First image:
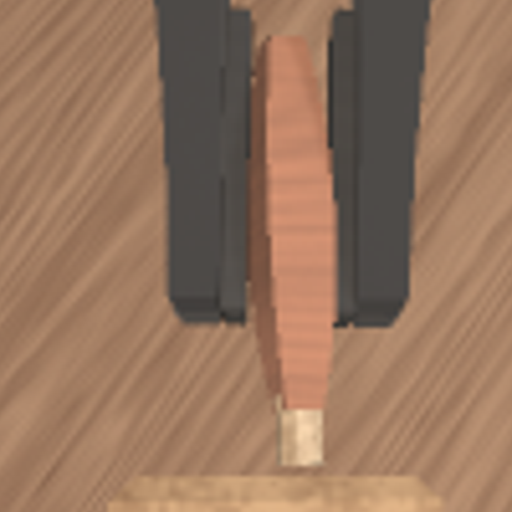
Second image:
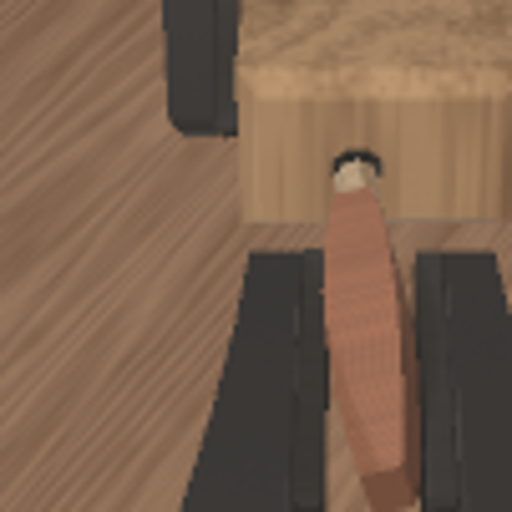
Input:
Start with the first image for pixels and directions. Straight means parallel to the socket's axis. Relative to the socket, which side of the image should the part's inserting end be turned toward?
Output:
Left
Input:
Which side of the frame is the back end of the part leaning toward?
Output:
Left
